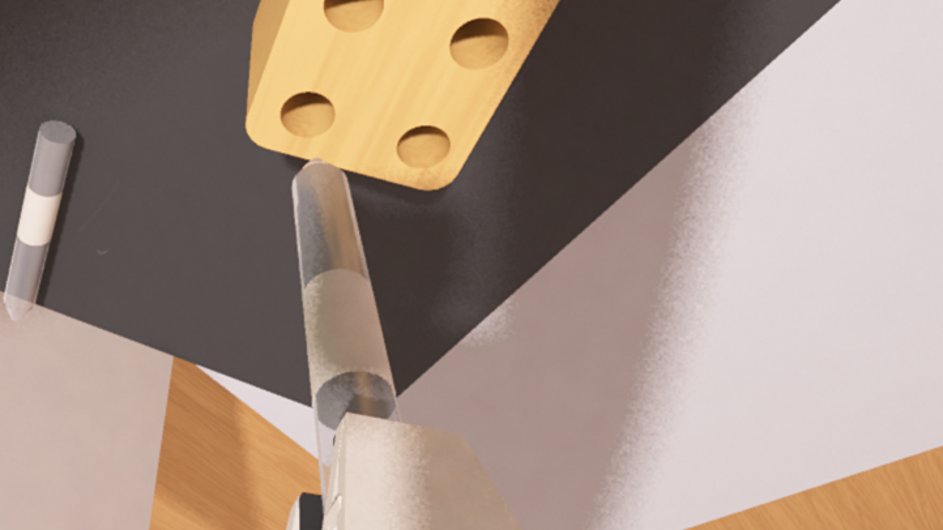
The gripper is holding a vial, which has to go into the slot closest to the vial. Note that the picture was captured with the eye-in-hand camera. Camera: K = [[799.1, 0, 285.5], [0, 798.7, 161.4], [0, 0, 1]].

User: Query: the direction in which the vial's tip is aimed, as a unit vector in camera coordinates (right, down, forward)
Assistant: [-0.04, -0.47, 0.88]

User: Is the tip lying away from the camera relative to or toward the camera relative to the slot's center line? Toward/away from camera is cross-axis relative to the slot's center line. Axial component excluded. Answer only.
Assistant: Toward

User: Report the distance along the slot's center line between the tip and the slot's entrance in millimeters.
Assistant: 32.2 mm

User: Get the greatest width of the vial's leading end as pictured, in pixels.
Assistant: 13

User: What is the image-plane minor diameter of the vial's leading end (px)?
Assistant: 12

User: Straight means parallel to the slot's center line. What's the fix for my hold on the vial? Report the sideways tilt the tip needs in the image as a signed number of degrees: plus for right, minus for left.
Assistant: 3°

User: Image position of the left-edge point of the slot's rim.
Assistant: (280, 116)

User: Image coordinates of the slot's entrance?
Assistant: (307, 115)

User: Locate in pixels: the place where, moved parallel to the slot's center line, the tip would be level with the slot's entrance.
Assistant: (312, 94)

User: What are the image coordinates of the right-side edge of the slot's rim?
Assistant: (335, 113)

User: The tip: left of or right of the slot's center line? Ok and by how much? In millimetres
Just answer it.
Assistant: 1.7 mm right

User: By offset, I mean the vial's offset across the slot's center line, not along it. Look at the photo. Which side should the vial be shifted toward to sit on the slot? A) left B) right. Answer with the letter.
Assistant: A

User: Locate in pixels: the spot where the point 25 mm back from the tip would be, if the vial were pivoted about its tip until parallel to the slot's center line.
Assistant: (319, 230)

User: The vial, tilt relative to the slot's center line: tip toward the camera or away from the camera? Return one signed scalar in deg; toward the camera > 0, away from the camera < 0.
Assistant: -9

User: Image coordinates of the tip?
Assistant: (316, 163)

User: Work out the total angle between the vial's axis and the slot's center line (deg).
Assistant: 9
